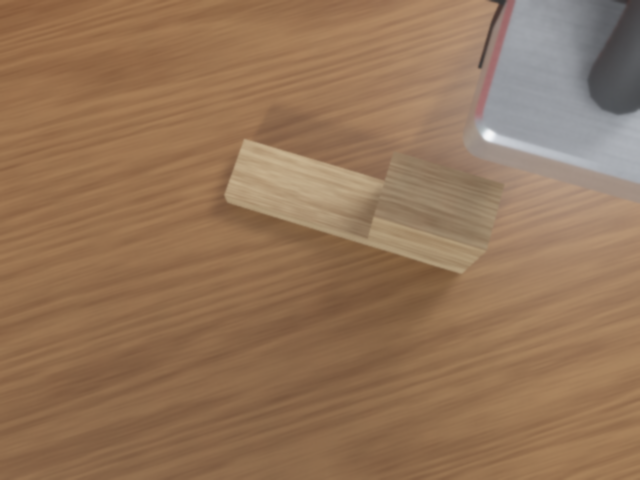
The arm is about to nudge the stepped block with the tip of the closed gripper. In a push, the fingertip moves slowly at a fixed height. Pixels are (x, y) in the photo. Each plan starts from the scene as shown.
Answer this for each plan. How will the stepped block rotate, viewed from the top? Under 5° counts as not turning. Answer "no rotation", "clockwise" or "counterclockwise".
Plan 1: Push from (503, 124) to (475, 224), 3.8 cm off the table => clockwise
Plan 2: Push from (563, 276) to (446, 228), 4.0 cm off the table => no rotation
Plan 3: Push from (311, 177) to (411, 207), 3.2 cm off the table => no rotation
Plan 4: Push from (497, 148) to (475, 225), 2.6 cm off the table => clockwise
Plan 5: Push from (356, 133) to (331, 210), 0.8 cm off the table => counterclockwise
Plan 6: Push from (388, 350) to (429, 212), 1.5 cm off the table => counterclockwise
